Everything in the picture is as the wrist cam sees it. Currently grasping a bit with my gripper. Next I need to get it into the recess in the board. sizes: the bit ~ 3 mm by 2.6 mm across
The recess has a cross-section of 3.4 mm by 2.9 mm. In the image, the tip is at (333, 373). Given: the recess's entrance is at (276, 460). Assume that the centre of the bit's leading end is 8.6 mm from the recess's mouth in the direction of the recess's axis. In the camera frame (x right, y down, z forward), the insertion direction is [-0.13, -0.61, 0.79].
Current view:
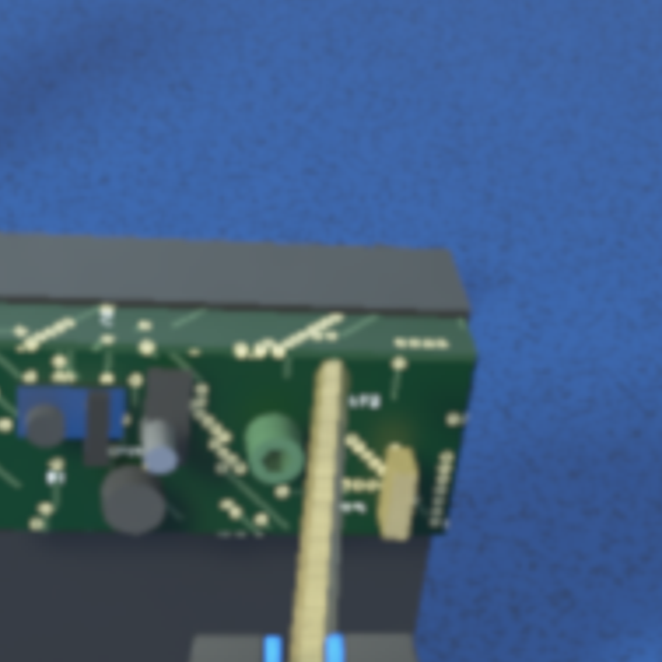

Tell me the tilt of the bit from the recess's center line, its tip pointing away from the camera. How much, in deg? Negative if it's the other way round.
15.2
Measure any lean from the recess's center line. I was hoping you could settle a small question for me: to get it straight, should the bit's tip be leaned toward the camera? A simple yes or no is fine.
Yes
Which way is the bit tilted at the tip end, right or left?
Right
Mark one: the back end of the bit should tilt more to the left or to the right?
right
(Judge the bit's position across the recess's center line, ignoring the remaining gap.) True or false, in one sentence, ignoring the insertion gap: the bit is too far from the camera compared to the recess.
False, it is not too far from the camera.
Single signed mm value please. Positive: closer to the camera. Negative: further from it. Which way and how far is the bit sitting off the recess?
14.8
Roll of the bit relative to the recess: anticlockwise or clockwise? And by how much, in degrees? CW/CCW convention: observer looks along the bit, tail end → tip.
Can't tell exactly from this view: somewhere between 22.0° clockwise and 13.0° anticlockwise. A closer look or another angle would help.
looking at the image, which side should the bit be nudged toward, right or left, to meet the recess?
left
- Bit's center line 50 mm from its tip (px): (317, 587)
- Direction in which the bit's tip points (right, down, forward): [0.02, -0.40, 0.91]
